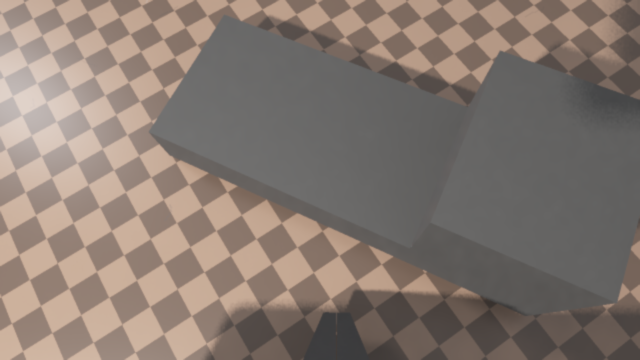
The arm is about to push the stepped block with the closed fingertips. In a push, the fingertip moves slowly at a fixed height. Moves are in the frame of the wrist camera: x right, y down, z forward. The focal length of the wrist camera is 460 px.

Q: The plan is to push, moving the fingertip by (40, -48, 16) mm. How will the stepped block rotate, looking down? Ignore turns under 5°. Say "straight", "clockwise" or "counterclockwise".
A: counterclockwise
